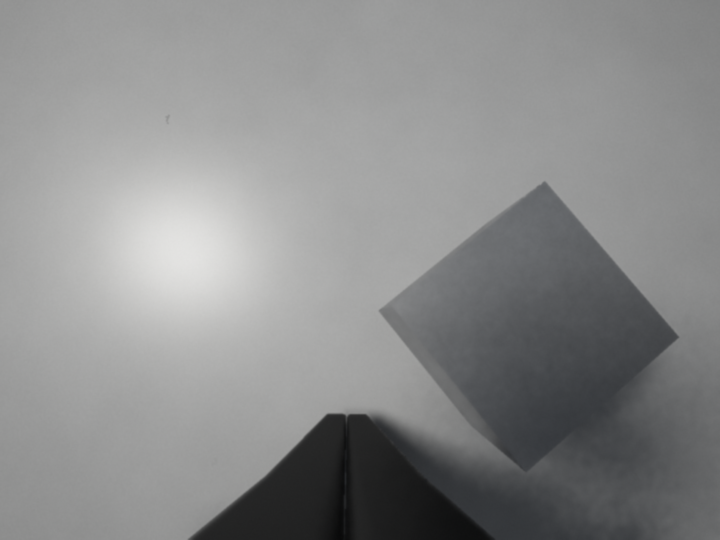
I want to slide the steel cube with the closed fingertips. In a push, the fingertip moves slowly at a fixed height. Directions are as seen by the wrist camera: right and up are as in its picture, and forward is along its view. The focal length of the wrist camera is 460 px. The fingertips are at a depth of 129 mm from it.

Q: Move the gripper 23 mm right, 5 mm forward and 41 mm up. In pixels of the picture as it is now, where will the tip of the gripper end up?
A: (424, 291)

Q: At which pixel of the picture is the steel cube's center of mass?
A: (501, 321)

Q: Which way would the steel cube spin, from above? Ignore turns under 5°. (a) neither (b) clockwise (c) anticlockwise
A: b
